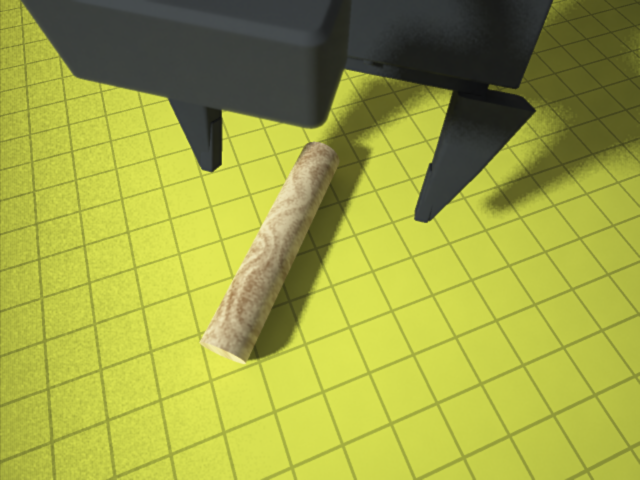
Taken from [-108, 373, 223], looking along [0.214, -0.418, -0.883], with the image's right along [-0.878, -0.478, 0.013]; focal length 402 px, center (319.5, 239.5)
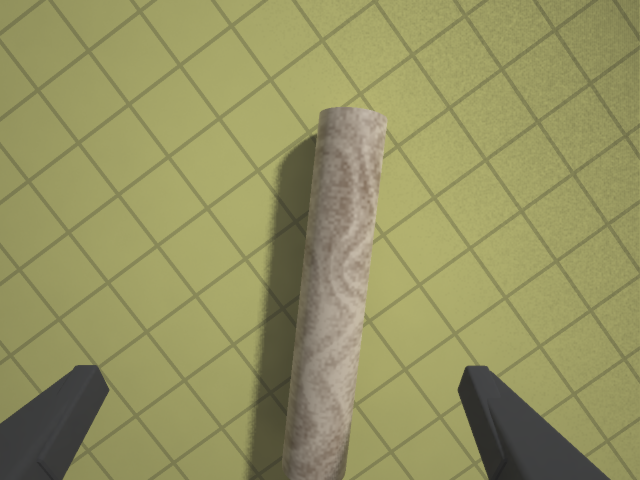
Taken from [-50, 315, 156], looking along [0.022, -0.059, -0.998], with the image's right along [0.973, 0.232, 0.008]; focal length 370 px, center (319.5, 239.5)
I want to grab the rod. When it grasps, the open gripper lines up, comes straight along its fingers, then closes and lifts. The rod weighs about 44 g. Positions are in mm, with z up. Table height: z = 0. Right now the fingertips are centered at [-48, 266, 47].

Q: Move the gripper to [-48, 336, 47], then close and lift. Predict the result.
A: The fingers miss it, and close on air.
